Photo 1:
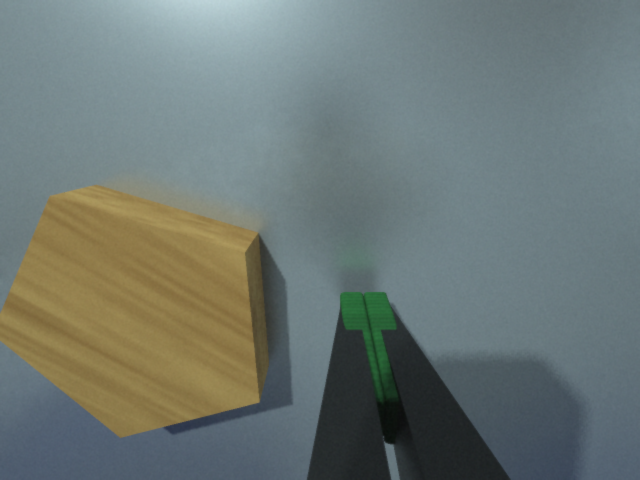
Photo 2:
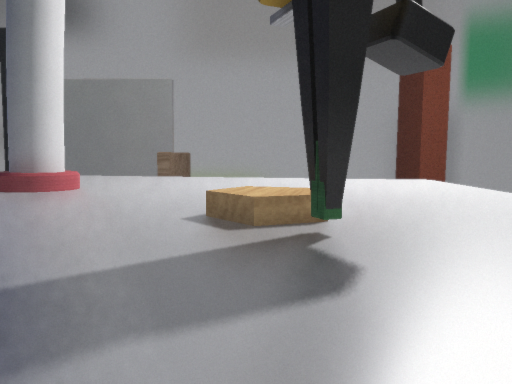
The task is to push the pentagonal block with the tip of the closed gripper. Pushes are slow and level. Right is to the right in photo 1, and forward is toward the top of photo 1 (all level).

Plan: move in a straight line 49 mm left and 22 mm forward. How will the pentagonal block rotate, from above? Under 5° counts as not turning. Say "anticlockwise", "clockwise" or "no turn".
anticlockwise

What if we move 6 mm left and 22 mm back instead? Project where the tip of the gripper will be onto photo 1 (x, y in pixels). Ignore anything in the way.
[341, 367]

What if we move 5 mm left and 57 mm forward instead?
[353, 110]
